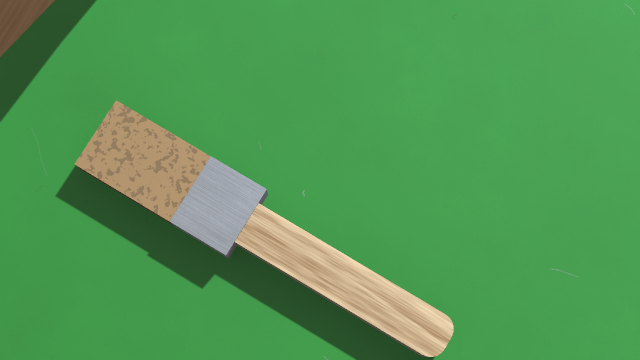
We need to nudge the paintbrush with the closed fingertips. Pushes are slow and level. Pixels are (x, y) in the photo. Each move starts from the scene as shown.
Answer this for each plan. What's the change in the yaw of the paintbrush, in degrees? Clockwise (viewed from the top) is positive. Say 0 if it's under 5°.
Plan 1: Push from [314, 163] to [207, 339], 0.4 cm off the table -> 39
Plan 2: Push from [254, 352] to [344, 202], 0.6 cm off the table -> -32
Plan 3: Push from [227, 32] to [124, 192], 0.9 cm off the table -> -24
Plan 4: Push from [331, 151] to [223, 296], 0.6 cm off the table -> 29
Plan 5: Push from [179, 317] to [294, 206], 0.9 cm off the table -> -12
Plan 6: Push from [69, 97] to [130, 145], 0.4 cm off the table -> 0
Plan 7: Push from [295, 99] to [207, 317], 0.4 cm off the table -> -39
